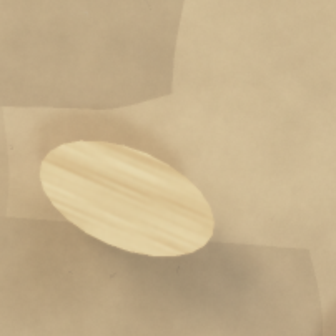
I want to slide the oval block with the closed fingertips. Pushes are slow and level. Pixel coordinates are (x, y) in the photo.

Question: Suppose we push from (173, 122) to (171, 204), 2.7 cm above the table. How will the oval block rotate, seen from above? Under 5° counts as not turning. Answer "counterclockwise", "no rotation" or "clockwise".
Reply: clockwise
